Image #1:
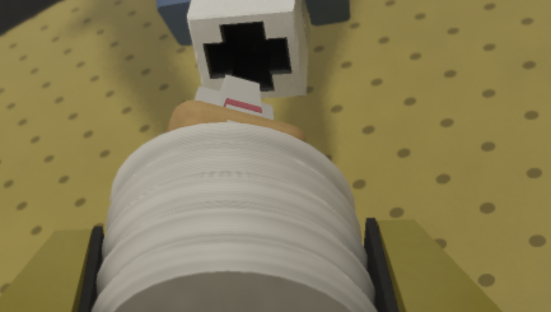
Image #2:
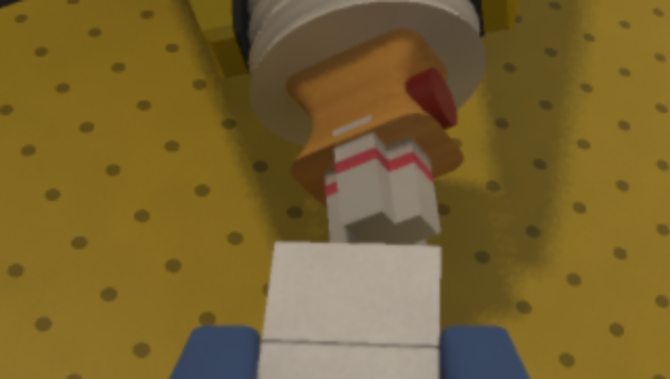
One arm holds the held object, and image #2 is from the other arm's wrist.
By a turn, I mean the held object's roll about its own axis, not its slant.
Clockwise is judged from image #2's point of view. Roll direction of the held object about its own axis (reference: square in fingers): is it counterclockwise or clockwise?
counterclockwise
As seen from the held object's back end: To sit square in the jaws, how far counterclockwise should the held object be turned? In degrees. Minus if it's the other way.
20
